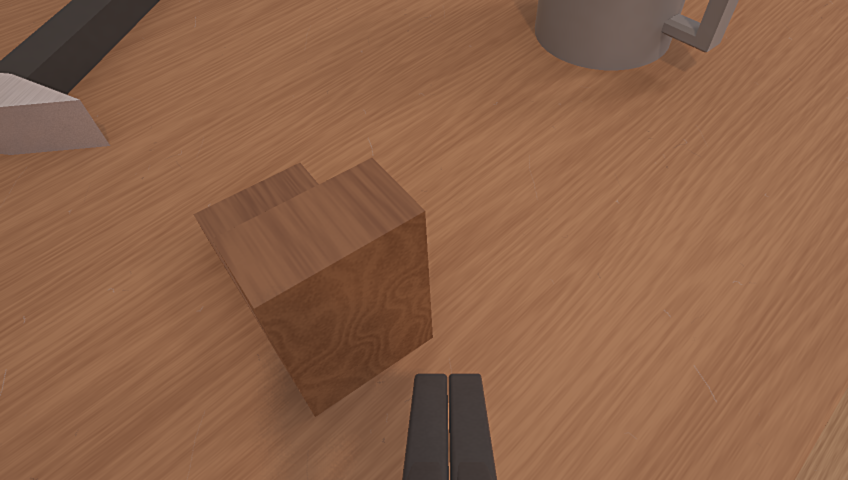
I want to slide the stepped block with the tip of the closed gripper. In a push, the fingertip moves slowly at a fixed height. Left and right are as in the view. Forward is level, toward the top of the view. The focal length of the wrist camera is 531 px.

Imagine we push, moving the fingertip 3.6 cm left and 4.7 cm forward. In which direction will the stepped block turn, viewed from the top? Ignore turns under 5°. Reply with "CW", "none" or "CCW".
none

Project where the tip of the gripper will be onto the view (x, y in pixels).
(318, 234)

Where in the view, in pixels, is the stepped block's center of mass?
(319, 277)
